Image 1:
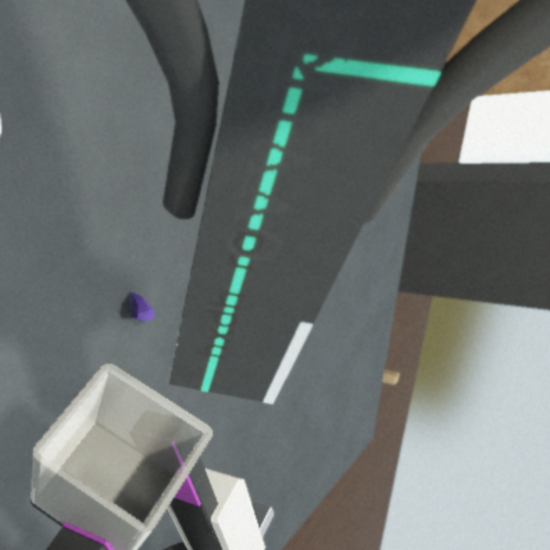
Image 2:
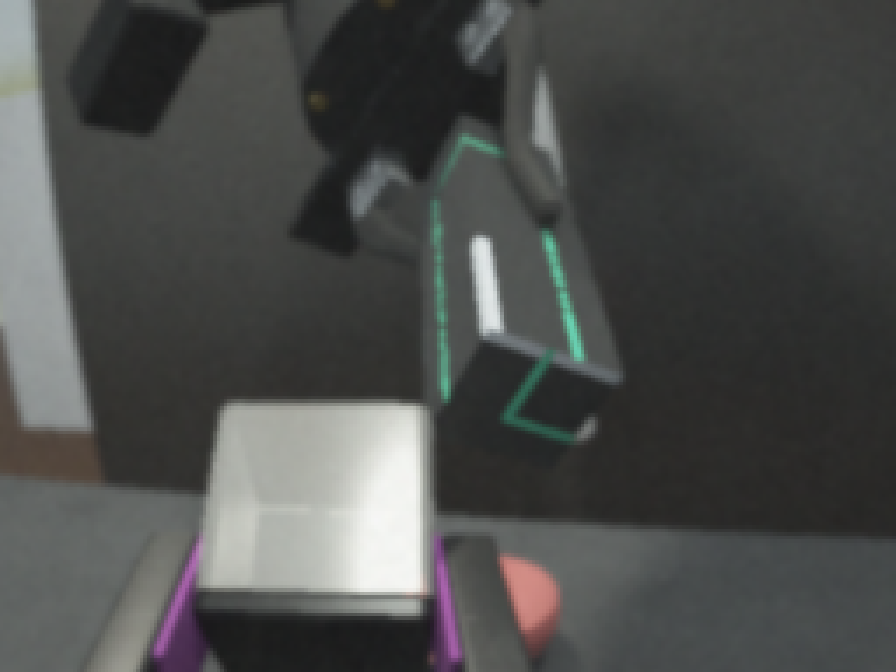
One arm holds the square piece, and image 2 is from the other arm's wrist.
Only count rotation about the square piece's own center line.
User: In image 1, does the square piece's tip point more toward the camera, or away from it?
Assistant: away
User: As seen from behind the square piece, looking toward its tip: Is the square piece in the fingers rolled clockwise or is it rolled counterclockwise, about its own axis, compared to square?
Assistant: clockwise
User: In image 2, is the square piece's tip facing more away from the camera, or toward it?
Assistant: toward
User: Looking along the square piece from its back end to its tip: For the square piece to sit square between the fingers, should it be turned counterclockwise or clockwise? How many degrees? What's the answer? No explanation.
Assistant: counterclockwise, 10.6°
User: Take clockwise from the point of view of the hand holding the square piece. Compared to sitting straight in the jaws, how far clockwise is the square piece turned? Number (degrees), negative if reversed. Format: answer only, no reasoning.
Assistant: 10.6
